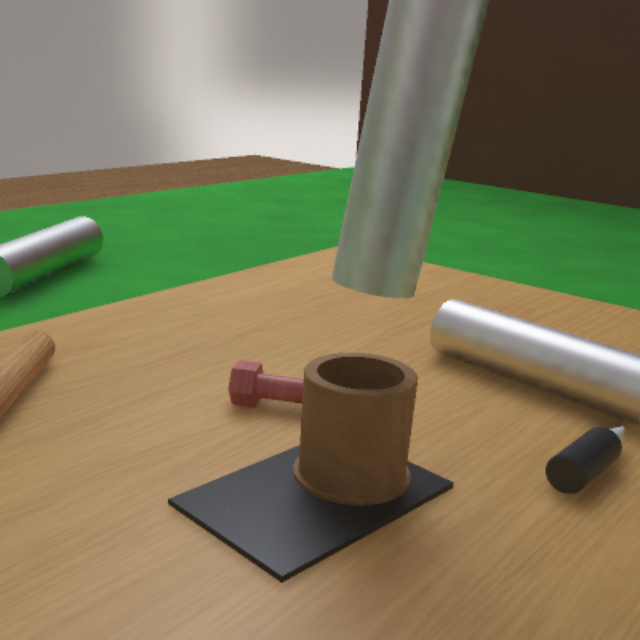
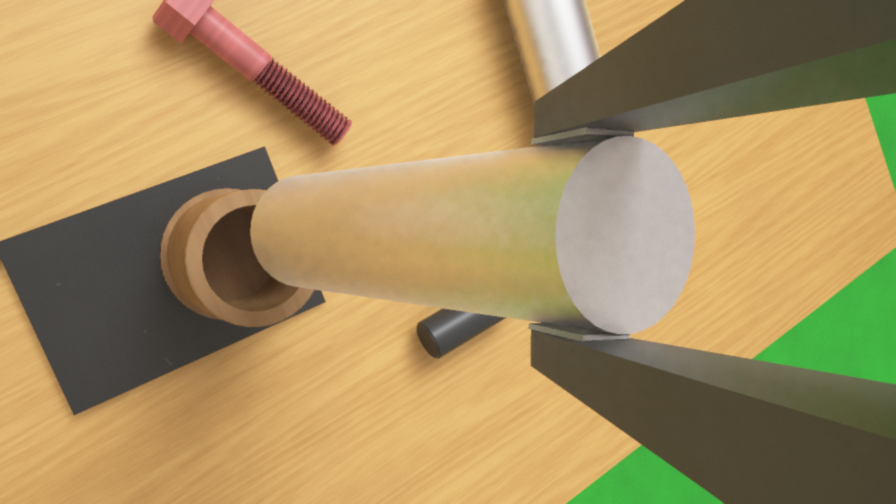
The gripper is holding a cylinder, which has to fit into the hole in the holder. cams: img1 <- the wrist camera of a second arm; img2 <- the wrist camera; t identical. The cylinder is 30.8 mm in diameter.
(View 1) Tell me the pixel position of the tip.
(372, 286)

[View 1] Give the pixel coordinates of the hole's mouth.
(360, 372)

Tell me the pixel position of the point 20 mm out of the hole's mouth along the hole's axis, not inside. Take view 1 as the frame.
(365, 320)

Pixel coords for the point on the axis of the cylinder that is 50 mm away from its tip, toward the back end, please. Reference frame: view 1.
(405, 142)

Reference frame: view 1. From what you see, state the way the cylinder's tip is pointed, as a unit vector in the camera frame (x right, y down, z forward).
[-0.17, 0.90, 0.39]

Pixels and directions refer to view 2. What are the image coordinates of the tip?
(303, 231)

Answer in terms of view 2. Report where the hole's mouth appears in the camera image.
(256, 258)

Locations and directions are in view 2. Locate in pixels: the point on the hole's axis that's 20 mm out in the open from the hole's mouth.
(272, 260)

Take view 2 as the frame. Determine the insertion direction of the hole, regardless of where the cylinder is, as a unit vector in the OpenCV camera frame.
[-0.43, -0.03, 0.90]

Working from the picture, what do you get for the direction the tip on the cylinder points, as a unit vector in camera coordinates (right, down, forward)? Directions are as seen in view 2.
[-0.56, -0.03, 0.83]

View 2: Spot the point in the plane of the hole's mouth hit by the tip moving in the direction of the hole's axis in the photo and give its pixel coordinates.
(276, 231)

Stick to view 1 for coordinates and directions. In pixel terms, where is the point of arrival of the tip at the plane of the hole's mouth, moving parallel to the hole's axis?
(365, 362)

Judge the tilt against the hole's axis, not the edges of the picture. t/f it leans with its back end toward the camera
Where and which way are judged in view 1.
false

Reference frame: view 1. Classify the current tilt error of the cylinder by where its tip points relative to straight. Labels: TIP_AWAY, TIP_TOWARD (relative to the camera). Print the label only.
TIP_TOWARD

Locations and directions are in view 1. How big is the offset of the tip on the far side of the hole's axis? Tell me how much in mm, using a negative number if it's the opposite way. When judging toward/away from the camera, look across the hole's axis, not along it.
10.3

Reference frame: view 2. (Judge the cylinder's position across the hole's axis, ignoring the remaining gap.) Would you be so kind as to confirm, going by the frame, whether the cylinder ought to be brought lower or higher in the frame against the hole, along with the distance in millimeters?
Lower, 8.3 mm
